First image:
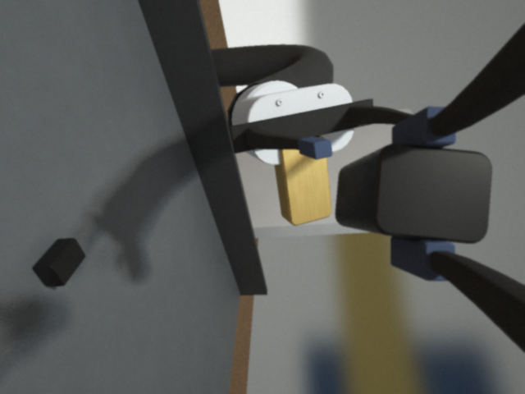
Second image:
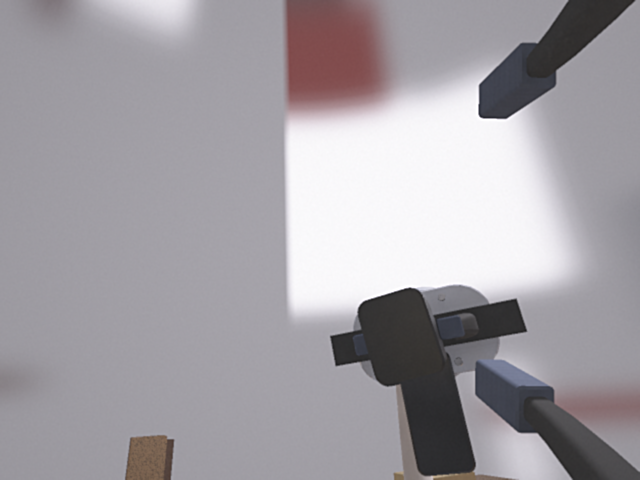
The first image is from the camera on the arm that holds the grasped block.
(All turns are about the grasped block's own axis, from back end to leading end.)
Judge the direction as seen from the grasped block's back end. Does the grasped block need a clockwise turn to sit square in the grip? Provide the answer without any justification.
No

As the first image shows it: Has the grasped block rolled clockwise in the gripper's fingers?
Yes

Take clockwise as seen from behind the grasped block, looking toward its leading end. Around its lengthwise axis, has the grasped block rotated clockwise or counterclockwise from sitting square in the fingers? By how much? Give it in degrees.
4 deg clockwise
